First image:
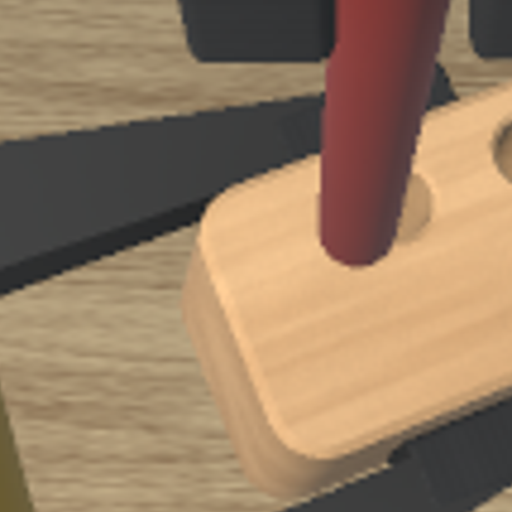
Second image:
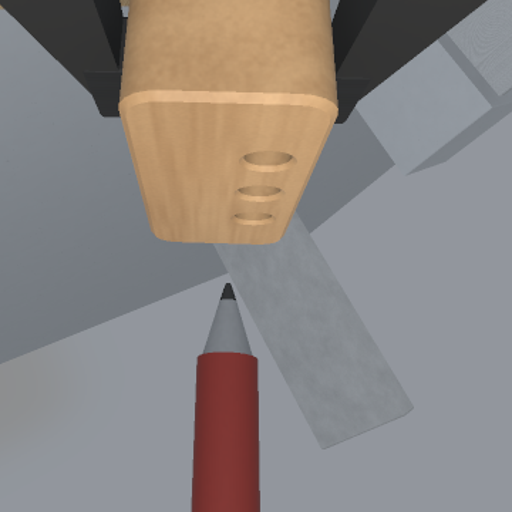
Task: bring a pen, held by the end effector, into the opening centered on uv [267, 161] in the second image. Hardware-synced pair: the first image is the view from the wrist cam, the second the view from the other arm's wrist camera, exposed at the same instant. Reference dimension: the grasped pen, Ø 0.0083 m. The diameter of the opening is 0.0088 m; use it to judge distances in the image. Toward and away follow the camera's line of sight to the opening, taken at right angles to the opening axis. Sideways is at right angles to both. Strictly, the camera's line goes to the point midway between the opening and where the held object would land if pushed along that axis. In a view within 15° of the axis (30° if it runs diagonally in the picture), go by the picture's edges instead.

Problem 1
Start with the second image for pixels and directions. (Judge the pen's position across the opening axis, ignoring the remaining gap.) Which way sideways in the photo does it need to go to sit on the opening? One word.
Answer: right

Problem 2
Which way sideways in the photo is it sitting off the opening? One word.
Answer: left

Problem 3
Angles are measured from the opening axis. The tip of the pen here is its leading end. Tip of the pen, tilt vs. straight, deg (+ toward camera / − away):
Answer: -7.2°

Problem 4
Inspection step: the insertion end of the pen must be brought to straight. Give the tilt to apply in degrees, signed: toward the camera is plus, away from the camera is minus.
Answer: 7.2°

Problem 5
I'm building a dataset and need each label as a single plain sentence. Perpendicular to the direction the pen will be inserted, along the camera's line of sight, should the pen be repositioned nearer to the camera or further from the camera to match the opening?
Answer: It should be repositioned further from the camera.
